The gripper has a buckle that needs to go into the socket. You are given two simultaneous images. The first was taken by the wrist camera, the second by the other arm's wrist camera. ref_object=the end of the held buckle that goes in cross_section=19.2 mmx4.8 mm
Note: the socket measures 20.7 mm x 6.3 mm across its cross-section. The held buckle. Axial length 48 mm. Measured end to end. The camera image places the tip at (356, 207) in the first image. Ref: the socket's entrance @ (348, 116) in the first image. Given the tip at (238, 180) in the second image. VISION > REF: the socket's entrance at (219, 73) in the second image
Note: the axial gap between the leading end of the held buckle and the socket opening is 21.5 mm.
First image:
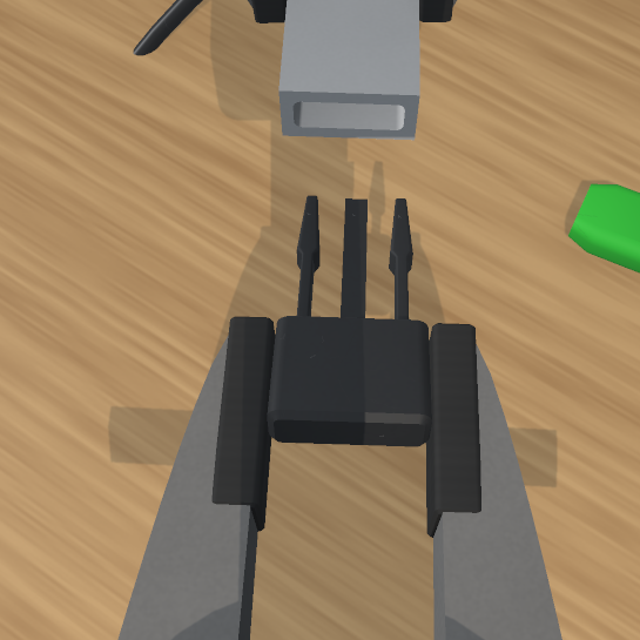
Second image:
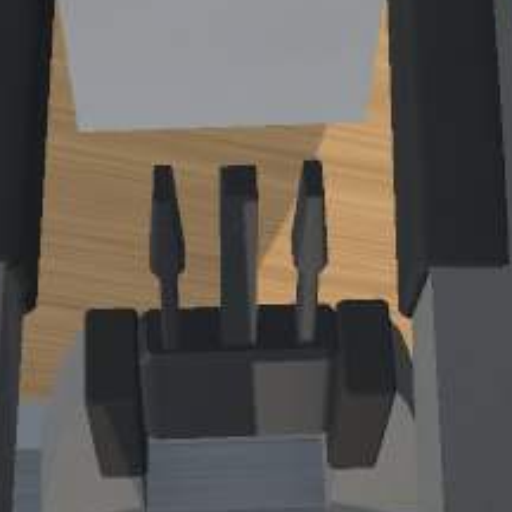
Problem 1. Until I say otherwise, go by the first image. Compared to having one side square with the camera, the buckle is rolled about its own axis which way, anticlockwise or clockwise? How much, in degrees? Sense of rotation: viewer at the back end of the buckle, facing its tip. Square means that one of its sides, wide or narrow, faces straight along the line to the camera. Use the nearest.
0.1° clockwise
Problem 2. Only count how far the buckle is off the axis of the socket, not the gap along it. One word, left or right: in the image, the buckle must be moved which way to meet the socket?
left
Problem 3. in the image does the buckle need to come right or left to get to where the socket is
left
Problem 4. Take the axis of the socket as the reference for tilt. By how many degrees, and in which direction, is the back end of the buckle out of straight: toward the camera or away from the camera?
10.5°, toward the camera
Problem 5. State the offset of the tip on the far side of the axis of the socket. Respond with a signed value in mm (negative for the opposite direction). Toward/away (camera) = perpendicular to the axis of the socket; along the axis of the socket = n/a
0
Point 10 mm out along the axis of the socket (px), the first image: (347, 157)
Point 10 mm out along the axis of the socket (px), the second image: (219, 126)
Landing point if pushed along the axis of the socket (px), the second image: (241, 75)
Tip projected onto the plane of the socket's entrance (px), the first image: (359, 115)
